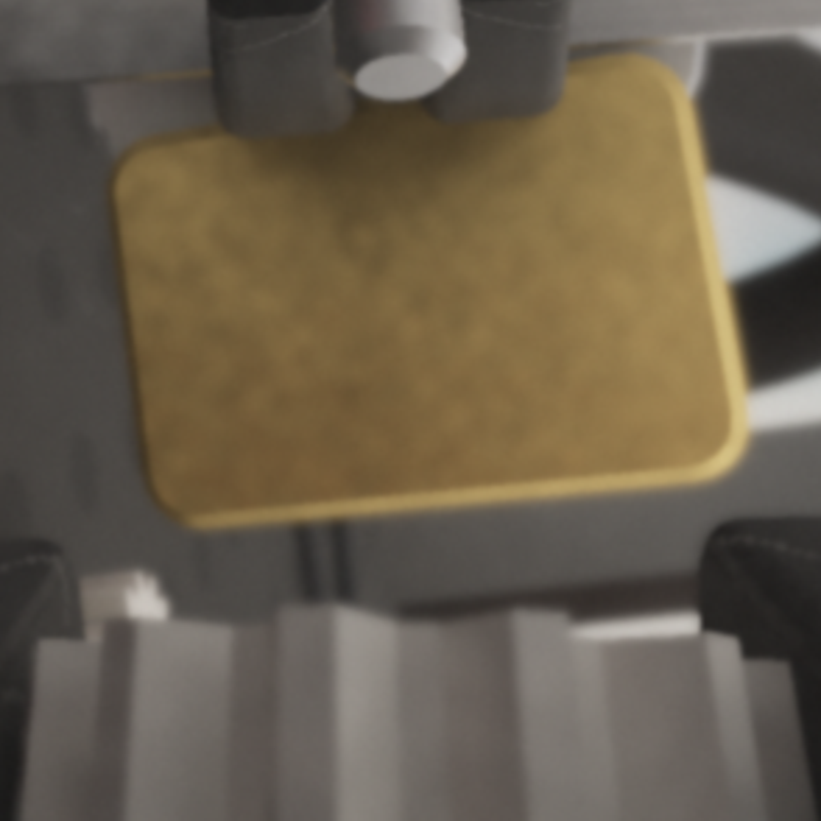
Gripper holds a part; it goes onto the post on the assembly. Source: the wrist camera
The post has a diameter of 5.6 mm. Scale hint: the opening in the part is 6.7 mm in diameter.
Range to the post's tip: 5.3 cm
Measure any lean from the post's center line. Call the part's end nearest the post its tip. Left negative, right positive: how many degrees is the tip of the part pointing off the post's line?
2°
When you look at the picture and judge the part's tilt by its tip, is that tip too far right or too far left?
The tip is too far right.
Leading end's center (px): (395, 673)
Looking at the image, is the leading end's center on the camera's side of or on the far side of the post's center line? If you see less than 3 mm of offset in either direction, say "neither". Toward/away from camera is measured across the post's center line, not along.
neither
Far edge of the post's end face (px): (401, 98)
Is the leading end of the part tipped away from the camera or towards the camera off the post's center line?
Away
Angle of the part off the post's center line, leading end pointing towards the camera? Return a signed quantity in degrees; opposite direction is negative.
-4
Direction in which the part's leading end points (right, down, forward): [0.04, -0.87, 0.50]
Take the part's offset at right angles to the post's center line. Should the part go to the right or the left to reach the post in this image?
The right
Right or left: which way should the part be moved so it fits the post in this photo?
right
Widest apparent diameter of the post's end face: 91 px
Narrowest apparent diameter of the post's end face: 44 px
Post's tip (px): (400, 77)
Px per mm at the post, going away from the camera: 11.6
